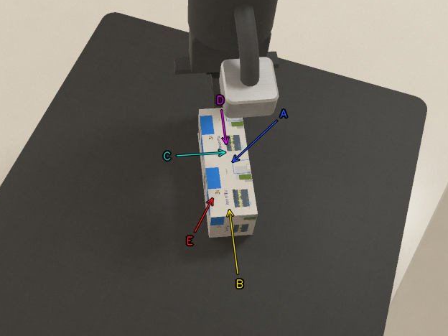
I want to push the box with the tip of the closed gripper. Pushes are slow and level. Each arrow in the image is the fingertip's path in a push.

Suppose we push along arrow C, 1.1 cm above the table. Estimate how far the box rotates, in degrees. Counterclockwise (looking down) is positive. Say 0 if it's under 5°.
-29
